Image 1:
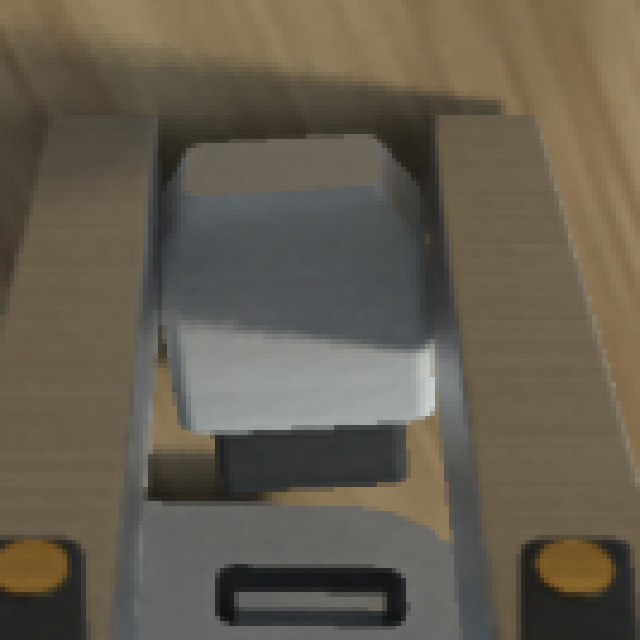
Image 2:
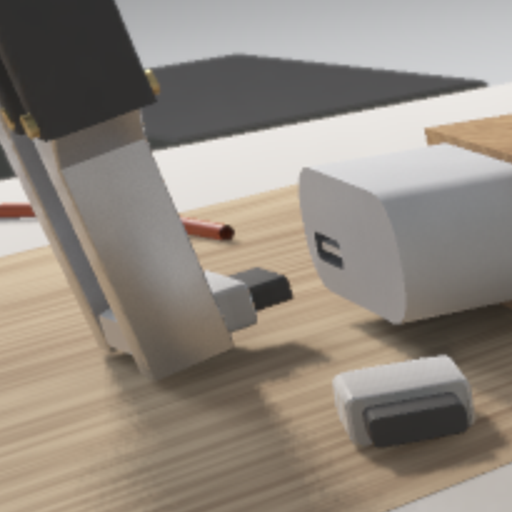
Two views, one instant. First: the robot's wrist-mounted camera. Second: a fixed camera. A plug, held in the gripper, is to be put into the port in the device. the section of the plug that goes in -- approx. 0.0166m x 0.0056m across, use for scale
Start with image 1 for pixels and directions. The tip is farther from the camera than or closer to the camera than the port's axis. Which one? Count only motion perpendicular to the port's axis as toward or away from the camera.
farther
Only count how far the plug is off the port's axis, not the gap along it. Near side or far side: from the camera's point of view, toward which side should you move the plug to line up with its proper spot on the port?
Near side
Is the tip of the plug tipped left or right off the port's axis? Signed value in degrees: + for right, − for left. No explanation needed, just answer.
7
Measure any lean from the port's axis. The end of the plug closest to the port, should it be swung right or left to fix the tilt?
It should be swung left.
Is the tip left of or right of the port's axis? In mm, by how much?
0 mm
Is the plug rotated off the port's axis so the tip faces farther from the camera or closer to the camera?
closer
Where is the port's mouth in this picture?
[310, 595]
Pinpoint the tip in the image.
[313, 467]
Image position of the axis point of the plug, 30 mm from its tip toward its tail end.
[286, 205]
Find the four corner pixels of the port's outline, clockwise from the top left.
[215, 564], [405, 567], [408, 628], [213, 624]
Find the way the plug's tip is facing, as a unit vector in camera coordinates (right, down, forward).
[0.08, 0.84, 0.53]
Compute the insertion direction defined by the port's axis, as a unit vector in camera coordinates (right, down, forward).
[-0.03, 0.78, 0.62]
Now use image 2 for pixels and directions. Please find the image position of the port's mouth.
[328, 250]
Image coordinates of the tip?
[275, 282]
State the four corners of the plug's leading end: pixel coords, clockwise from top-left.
[255, 265], [287, 275], [295, 300], [263, 289]
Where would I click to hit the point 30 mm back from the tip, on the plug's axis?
[137, 328]
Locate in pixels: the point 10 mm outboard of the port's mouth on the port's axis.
[282, 259]
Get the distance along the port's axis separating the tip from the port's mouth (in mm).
12 mm
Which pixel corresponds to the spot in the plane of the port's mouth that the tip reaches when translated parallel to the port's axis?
[332, 271]
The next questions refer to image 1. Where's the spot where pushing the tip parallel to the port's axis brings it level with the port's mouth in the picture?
[308, 552]
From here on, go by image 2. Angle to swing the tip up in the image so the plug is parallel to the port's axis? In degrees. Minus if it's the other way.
-7
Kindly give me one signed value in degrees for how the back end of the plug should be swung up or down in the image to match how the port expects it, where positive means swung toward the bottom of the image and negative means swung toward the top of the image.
-7°
